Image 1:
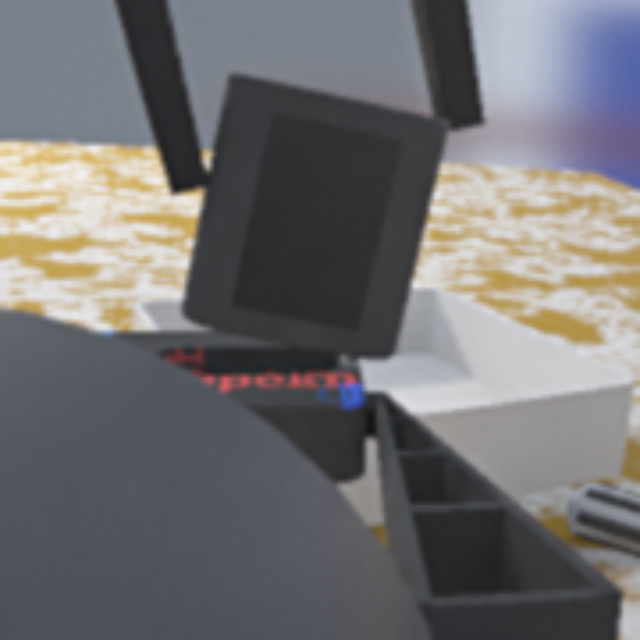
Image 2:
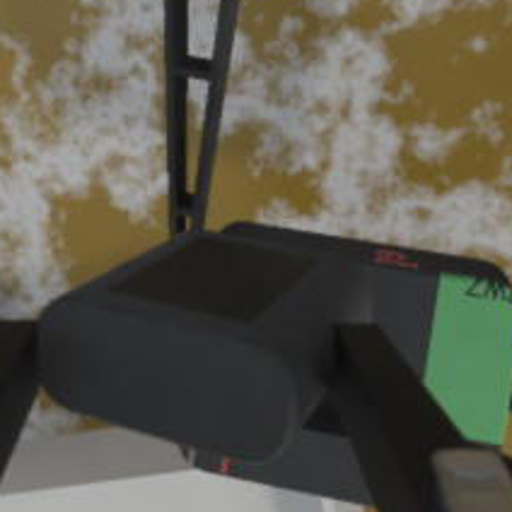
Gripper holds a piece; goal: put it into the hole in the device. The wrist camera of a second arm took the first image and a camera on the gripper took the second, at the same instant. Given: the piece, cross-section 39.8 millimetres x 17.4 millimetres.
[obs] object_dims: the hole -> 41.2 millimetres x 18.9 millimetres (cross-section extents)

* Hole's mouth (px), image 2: (308, 383)
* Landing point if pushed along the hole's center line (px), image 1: (288, 398)
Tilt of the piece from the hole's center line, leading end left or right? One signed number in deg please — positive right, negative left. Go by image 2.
13
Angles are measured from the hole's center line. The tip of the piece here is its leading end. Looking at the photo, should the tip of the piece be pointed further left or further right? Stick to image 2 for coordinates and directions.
It should be pointed further left.
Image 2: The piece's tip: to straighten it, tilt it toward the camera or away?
Away, by 3°.
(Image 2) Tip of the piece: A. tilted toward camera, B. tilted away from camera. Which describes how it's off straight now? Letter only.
A
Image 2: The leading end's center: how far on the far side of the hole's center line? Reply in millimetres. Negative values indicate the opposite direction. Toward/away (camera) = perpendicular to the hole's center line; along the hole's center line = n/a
-20.9
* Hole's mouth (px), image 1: (243, 360)
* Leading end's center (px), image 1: (287, 333)
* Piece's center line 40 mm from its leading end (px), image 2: (166, 368)
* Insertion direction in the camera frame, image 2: [0.17, -0.09, 0.98]
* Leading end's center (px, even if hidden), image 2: (265, 286)
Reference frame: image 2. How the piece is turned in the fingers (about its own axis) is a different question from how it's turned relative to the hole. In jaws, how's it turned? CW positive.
+3°
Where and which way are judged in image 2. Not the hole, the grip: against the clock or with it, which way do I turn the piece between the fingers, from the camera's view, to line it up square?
against
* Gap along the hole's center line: 12.8 mm
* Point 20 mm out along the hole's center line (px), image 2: (300, 431)
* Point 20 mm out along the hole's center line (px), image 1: (240, 267)
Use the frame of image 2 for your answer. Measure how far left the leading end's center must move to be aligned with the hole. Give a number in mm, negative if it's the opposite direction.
-12.4
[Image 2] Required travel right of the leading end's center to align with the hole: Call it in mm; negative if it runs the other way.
12.4
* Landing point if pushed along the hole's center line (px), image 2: (273, 267)
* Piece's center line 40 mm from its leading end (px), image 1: (335, 116)
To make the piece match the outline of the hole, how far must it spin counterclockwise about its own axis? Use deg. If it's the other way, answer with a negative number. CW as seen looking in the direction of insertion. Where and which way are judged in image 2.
-2
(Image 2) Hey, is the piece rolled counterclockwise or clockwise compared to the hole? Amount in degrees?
Counterclockwise, 2 degrees
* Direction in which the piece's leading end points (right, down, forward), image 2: [0.39, -0.09, 0.92]
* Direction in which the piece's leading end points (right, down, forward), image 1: [-0.22, 0.97, 0.14]
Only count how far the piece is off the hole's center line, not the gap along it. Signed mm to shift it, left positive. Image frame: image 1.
8.8 mm
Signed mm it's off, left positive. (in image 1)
-8.8 mm
